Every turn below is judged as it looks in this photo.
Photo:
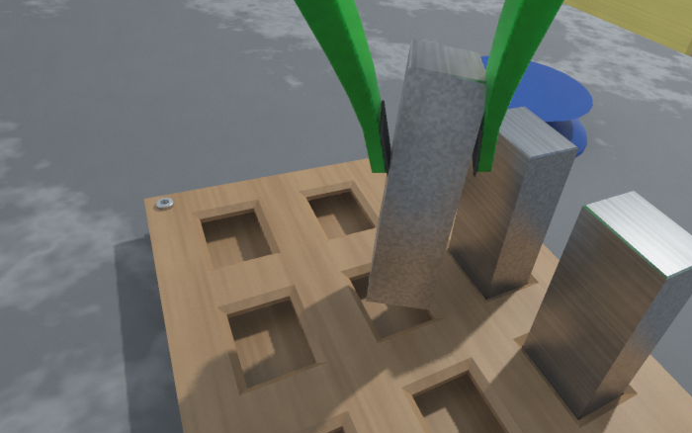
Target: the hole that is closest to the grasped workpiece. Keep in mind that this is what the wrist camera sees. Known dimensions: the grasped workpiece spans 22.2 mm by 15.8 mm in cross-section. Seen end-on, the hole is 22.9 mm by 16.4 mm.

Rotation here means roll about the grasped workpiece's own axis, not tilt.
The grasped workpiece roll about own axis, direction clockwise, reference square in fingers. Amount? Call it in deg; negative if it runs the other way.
-1
